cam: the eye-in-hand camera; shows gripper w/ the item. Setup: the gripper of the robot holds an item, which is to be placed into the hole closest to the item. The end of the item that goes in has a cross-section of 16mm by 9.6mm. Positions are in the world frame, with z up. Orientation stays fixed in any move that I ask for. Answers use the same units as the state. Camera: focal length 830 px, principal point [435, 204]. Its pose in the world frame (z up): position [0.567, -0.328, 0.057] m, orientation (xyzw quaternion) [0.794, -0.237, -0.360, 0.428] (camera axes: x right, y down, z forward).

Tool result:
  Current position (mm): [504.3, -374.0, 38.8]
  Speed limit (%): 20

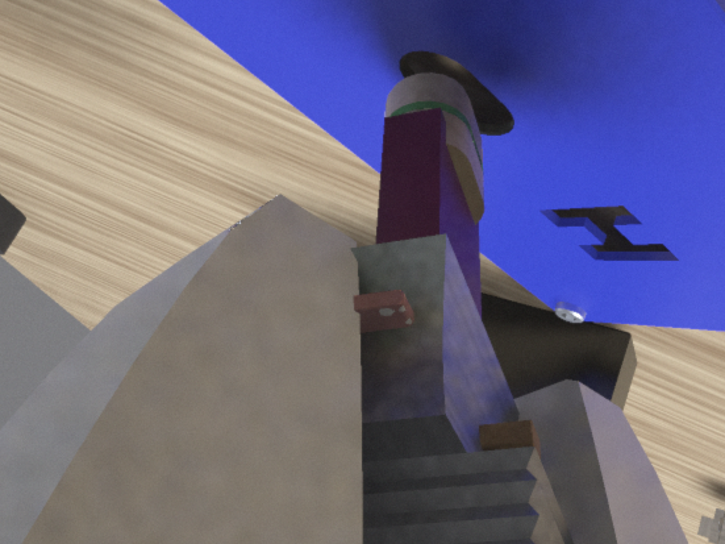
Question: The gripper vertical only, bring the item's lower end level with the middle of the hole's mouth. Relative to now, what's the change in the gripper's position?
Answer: [0.0, 0.0, -5.5]

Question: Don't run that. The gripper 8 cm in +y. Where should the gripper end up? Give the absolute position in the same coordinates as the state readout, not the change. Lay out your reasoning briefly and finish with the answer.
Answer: Now at [504.3, -374.0, 38.8]
Move by [0.0, 80.0, 0.0]
x: 504.3 + 0.0 = 504.3
y: -374.0 + 80.0 = -294.0
z: 38.8 + 0.0 = 38.8
Final answer: [504.3, -294.0, 38.8]
